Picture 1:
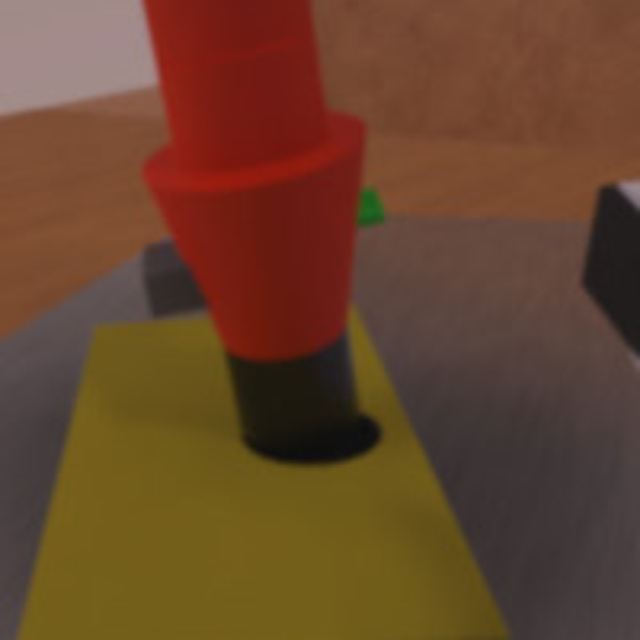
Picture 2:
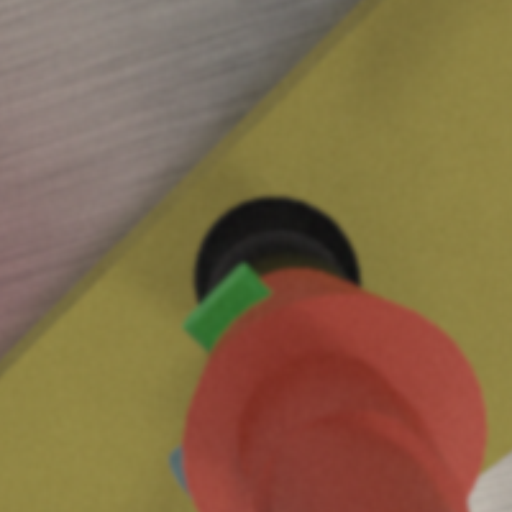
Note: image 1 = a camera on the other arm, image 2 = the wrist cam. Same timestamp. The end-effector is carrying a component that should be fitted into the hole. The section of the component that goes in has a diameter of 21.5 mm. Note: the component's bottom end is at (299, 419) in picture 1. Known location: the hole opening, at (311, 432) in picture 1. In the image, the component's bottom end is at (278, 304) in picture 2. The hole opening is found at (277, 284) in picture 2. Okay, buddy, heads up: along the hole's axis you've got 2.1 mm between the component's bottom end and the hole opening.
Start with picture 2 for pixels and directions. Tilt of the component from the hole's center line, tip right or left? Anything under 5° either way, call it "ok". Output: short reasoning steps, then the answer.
Tip at (278, 304)
50 mm back along its center line: (337, 448)
If it were straight, that would be at (262, 445)
The difference has a component of 75.3 px right
At about 8.91 px/mm, that's 75.3 / 8.91 = 8.5 mm
Its tail end leans asin(8.5 / 50) = 10° that way, so its tip points left
=> left
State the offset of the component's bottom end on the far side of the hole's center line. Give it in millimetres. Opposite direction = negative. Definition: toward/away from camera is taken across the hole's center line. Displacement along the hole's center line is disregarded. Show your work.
Picture 2: tip at (278, 304), hole at (277, 284)
Picture 1: tip at (299, 419), hole at (311, 432)
Let g be the gap along the axis, d the offset away from picture 2's camera, and s the offset to the right in picture 2
s ≈ 0.4 mm
In picture 2 it looks 2.8 mm out along the axis: 0.29 g + 0.96 d = 2.8
In picture 1 it looks 2.5 mm out along the axis: 0.89 g + 0.31 d - 0.32 s = 2.5
Solving: g = 2.2 mm, d = 2.3 mm
=> 2.3
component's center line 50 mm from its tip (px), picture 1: (252, 150)
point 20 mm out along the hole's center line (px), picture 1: (307, 327)
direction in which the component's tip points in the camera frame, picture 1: [0.21, 0.86, 0.47]
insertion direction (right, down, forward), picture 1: [0.09, 0.92, 0.37]
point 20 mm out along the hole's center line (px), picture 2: (272, 329)
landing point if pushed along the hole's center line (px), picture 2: (278, 300)
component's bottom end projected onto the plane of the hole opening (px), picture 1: (300, 429)
